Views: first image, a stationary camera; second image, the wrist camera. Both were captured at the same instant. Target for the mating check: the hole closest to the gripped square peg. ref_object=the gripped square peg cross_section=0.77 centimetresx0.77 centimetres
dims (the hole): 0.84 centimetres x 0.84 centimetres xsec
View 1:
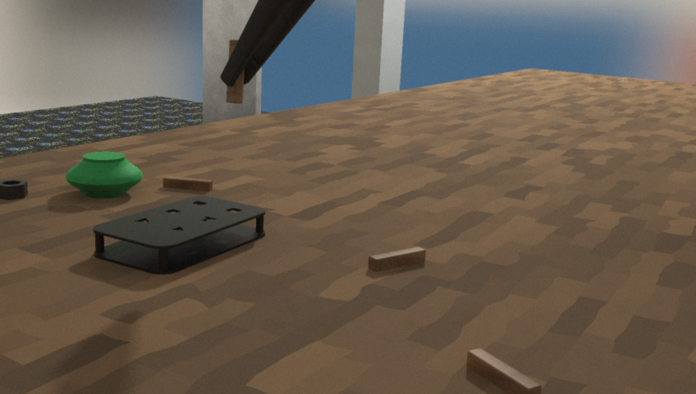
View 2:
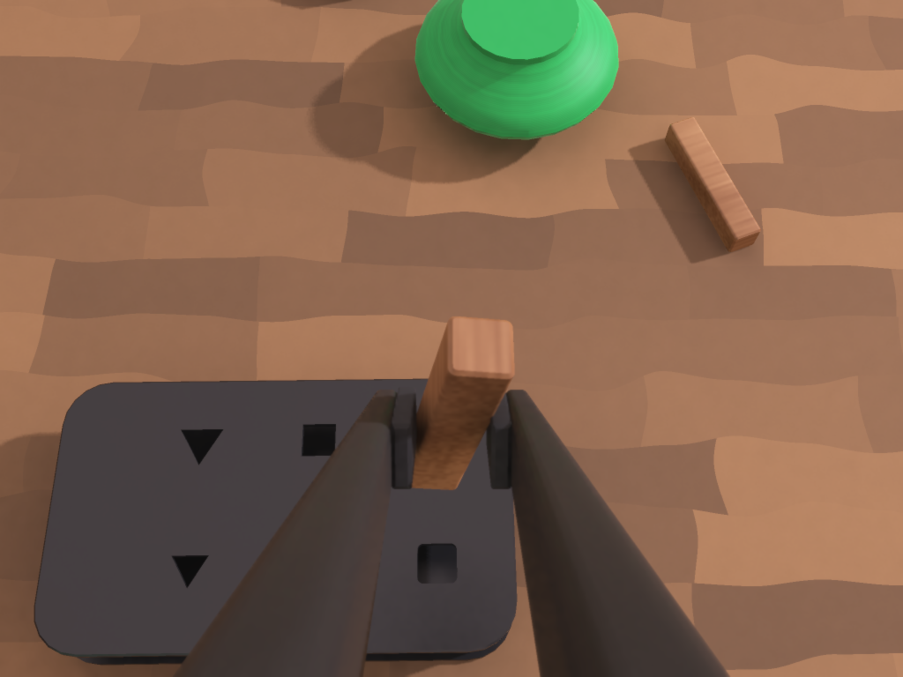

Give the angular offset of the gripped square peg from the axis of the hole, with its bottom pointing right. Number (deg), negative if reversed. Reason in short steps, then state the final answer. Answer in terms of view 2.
Bottom at [431, 465]
30 mm back along its center line: [468, 377]
If it were straight, that would be at [426, 392]
The difference has a component of 41.4 px right
At about 8.25 px/mm, that's 41.4 / 8.25 = 5.0 mm
Its rear end leans asin(5.0 / 30) = 10° that way, so its bottom points left
=> -10

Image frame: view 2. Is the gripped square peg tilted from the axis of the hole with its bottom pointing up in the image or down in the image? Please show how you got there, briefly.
Bottom at [431, 465]
30 mm back along its center line: [468, 377]
If it were straight, that would be at [426, 392]
The difference has a component of 17.1 px up in the image
At about 7.69 px/mm, that's 17.1 / 7.69 = 2.2 mm
Its rear end leans asin(2.2 / 30) = 4° that way, so its bottom points down in the image
=> down

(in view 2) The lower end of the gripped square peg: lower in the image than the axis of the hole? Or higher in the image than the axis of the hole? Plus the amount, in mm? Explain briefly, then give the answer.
Bottom at [431, 465], hole at [437, 563]
Gap along the axis ≈ 69.0 mm
Pushed straight in, it lands at [437, 559]
Its miss has a component of 3.4 px up in the image
Scale that way ≈ 4.74 px/mm
Offset = 3.4 / 4.74 = 0.7 mm
=> higher, 0.7 mm
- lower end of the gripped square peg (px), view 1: [234, 103]
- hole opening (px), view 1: [233, 210]
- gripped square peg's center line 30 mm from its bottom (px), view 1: [237, 54]
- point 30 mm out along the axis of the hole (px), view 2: [434, 530]
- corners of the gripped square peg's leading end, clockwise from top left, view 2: [409, 442], [453, 445], [454, 488], [408, 485]
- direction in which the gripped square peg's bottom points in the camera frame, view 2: [-0.17, 0.47, 0.87]
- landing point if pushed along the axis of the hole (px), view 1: [233, 210]

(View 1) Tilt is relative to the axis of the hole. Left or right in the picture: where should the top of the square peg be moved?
Left
